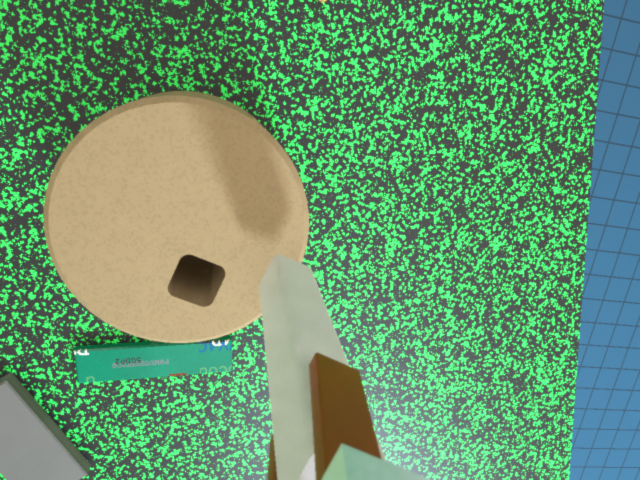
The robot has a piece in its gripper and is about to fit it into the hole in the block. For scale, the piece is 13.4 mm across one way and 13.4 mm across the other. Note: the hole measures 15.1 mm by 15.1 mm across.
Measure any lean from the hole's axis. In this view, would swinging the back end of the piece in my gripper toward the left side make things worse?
Yes
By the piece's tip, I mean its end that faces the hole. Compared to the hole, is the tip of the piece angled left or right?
Right.
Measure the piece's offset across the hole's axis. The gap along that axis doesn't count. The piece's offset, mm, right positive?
27.3 mm
